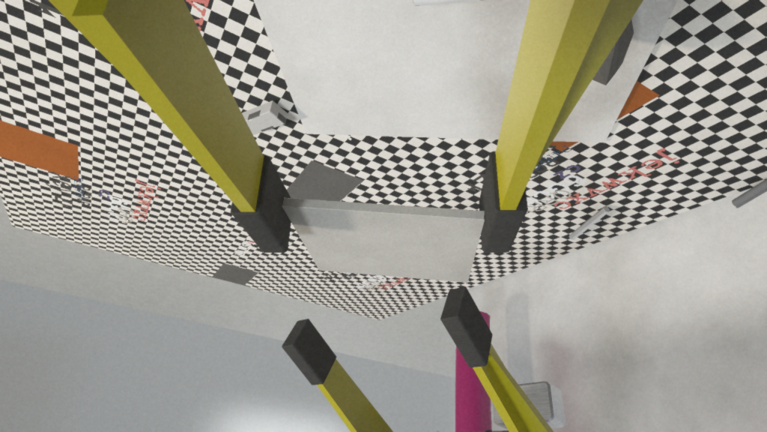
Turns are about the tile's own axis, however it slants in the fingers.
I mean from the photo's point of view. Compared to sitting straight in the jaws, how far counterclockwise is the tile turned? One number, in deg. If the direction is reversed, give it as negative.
-5
